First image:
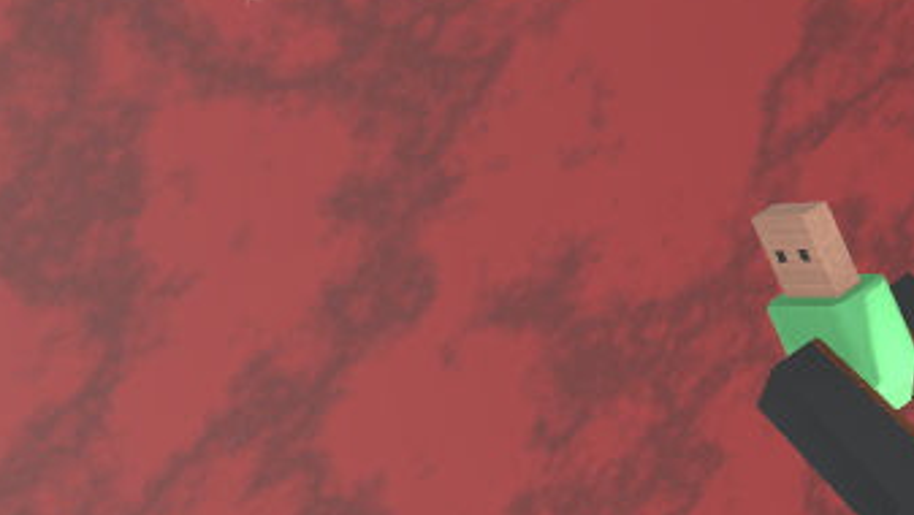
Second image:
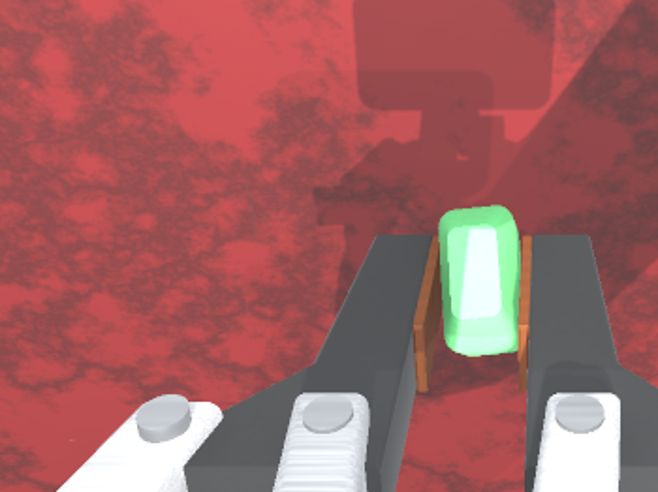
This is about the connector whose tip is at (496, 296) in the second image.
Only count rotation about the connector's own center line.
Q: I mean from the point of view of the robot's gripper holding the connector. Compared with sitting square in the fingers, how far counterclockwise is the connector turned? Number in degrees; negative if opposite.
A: 5
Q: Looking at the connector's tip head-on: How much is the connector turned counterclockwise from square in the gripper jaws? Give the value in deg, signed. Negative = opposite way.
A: -5
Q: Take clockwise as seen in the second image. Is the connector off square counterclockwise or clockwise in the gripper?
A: counterclockwise
